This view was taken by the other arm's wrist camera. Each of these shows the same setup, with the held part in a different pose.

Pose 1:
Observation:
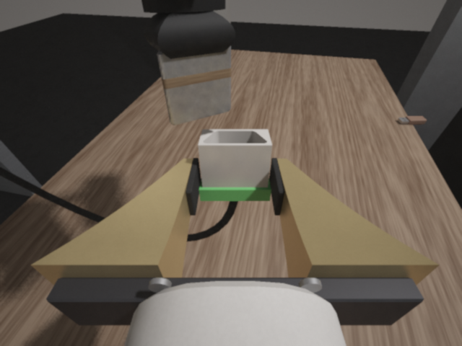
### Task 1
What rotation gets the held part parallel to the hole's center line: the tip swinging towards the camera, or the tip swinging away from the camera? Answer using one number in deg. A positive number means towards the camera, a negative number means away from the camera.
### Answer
5.0
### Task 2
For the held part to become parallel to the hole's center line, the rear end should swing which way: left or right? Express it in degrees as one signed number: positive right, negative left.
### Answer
-0.3
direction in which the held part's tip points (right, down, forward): [-0.01, 0.76, 0.65]

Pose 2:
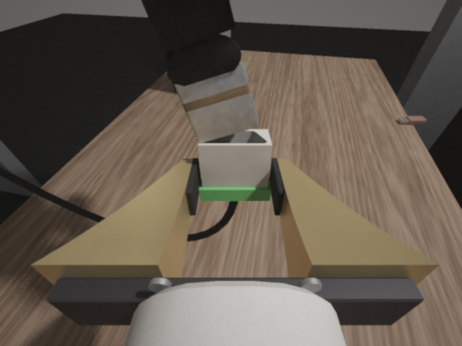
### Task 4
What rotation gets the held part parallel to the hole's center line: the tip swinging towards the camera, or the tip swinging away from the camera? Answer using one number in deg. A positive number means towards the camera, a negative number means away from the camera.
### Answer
-2.0
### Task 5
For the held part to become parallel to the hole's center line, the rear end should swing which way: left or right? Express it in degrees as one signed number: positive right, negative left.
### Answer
16.4
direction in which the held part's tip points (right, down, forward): [0.28, 0.80, 0.53]

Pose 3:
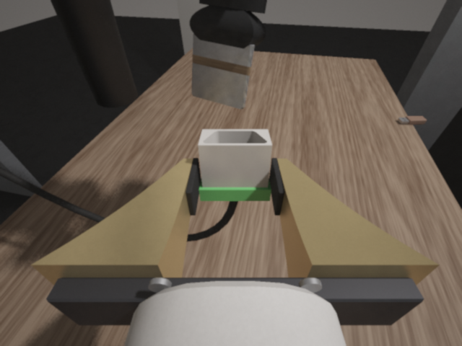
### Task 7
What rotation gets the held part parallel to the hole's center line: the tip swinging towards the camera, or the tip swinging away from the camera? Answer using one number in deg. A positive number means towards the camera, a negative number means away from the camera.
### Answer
-1.1
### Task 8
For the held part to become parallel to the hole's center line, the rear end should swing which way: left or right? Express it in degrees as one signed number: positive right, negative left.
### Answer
-7.8
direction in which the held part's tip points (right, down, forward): [-0.13, 0.82, 0.55]

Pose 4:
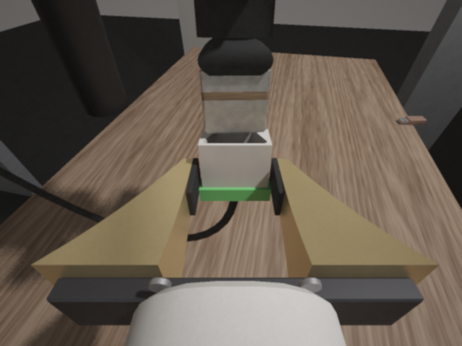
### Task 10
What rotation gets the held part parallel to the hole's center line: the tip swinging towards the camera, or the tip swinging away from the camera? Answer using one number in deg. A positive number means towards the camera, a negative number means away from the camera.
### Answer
-0.3
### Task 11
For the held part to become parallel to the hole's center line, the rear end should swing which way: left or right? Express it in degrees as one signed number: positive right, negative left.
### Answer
0.1
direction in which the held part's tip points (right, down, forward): [0.00, 0.82, 0.58]

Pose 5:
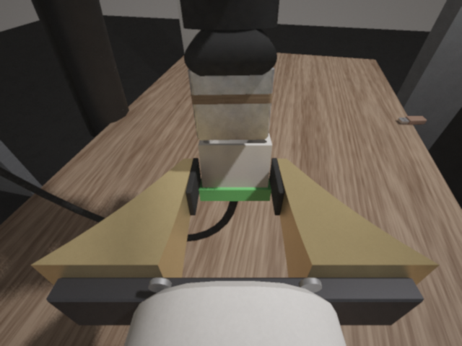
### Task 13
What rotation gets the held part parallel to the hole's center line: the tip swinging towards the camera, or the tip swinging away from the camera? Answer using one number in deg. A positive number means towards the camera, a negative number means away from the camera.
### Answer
4.6
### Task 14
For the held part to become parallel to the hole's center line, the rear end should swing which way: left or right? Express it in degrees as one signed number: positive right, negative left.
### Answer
0.9
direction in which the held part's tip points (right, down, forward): [0.02, 0.77, 0.64]

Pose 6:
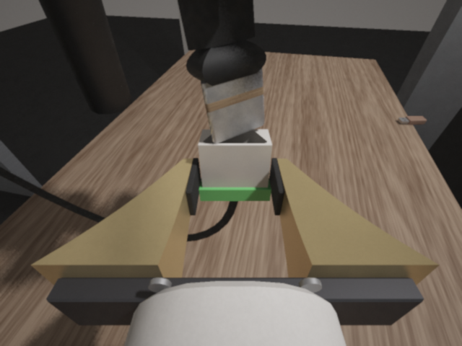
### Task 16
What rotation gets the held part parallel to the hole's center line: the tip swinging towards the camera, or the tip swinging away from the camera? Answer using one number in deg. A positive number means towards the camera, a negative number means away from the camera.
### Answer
1.7
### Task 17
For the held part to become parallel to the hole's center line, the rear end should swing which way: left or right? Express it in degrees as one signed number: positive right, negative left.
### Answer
6.7
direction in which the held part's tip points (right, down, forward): [0.12, 0.79, 0.60]

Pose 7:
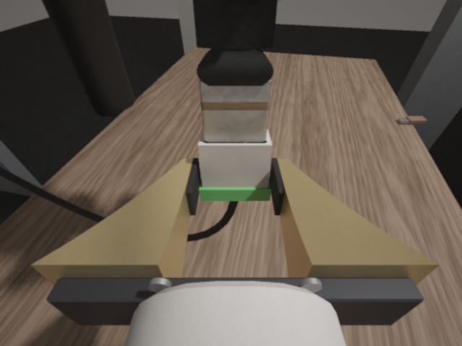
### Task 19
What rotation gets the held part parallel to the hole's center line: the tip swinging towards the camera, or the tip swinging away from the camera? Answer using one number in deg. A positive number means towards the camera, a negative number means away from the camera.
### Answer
0.0
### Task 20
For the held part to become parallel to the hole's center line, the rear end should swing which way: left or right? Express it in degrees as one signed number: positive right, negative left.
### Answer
0.0
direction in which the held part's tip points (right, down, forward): [0.00, 0.82, 0.58]

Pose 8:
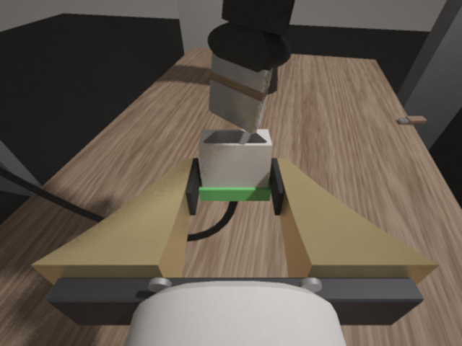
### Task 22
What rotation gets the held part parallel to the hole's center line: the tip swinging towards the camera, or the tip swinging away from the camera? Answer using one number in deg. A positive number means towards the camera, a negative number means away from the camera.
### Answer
4.2
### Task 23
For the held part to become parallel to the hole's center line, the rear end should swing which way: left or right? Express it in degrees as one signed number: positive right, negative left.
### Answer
-7.7
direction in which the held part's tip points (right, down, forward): [-0.13, 0.76, 0.63]
